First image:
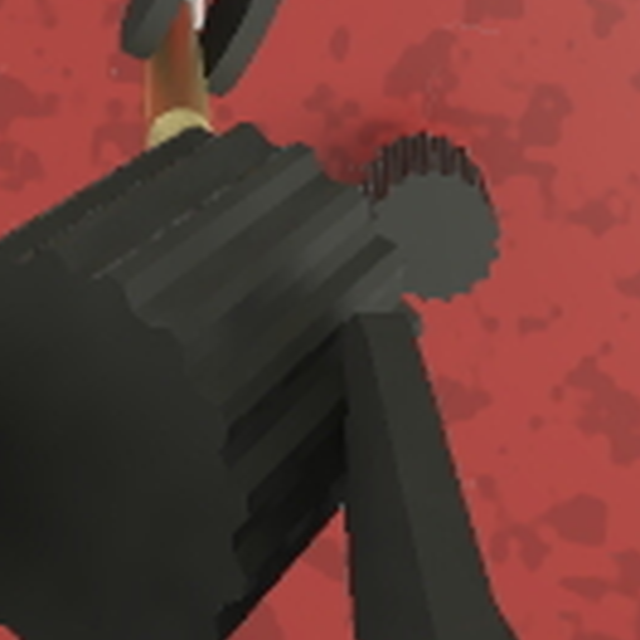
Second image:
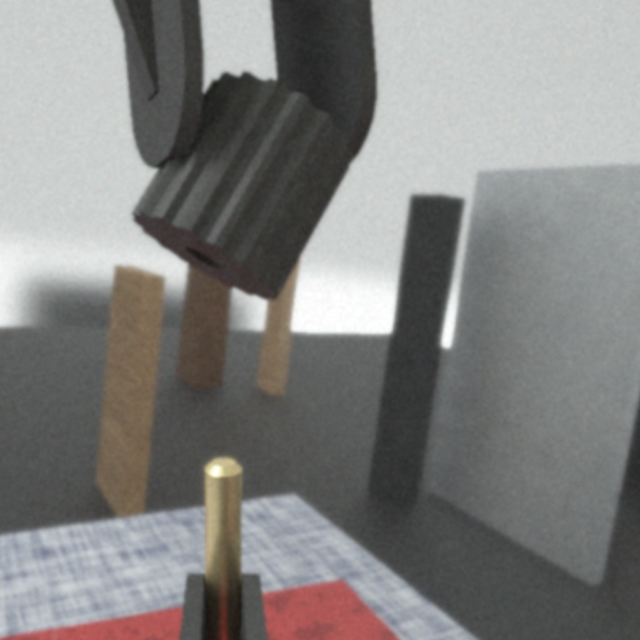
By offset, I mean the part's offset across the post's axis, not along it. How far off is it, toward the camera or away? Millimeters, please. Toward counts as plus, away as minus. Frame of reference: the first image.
+0.9 mm
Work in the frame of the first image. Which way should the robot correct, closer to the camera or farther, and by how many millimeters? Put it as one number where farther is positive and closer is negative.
+0.9 mm
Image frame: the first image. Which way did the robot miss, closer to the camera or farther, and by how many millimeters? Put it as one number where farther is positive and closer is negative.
-0.9 mm
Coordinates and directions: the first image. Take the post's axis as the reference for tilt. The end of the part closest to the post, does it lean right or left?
It leans right.
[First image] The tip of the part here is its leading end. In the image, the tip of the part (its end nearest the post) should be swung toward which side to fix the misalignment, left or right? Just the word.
left
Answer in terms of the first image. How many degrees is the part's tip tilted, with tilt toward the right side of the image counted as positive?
33°
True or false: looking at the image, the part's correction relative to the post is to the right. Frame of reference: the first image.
False
